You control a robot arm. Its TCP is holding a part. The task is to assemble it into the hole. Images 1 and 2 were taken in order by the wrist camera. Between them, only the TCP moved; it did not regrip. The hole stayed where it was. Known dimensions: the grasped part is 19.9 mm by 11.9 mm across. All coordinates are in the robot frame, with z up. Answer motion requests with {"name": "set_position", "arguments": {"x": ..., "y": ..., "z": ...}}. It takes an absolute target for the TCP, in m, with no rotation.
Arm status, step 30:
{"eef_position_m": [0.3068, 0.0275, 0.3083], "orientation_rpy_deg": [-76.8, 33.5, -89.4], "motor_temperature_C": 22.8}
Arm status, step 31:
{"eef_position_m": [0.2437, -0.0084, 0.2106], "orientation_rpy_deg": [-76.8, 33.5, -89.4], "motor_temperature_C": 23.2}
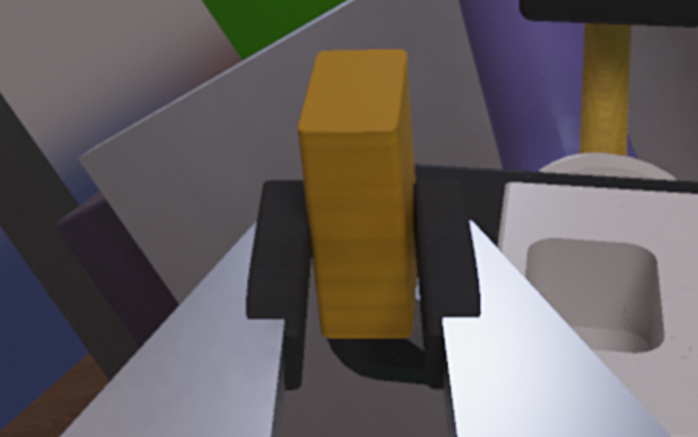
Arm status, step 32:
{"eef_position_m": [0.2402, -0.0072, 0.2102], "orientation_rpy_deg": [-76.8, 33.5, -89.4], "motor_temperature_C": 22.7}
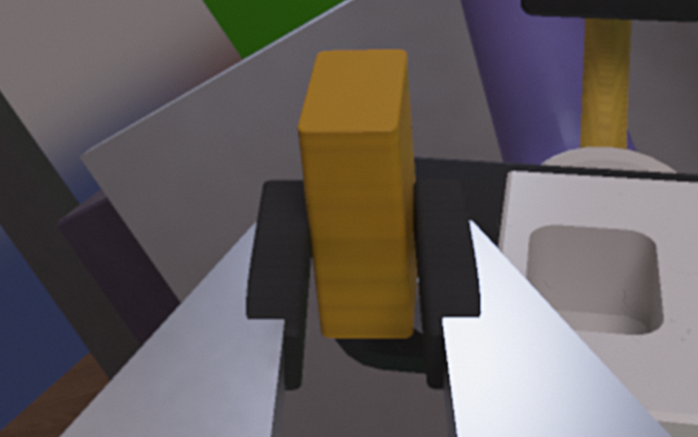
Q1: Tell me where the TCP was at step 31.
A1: [0.2437, -0.0084, 0.2106]

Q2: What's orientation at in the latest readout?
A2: [-76.8, 33.5, -89.4]
